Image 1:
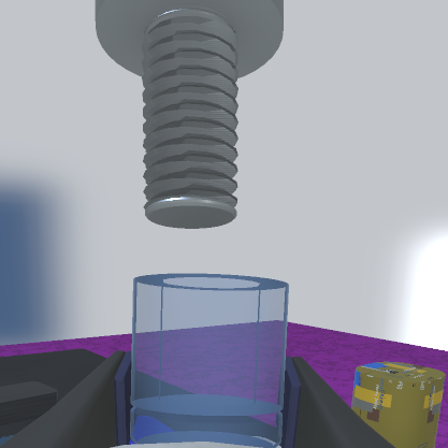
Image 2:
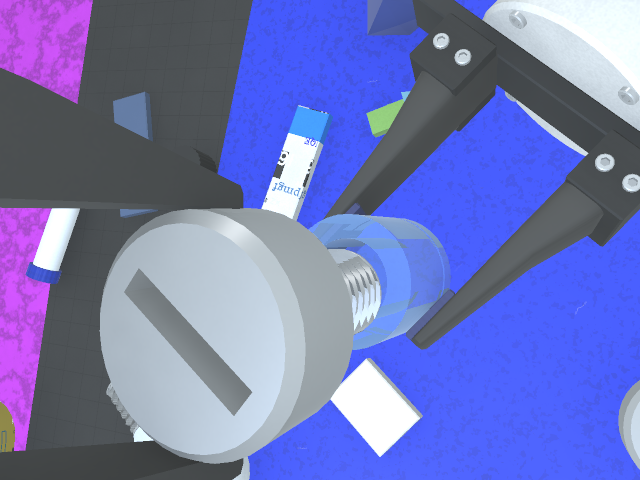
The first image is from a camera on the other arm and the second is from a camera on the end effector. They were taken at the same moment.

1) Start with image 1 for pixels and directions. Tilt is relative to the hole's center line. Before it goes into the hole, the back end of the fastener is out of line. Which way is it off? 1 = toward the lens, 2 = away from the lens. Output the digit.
2
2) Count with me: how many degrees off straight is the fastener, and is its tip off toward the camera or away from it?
2 degrees, toward the camera.
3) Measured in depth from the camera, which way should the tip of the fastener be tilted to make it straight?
Away from the camera
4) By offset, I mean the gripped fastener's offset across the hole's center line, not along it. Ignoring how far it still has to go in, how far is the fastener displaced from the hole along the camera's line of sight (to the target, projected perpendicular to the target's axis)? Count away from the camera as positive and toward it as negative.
-2 mm
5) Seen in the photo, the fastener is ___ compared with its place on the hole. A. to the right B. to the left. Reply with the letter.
B
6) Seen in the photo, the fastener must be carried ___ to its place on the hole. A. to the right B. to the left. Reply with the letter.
A
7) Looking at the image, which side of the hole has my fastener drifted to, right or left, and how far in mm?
Left, 5 mm
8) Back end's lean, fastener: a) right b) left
b
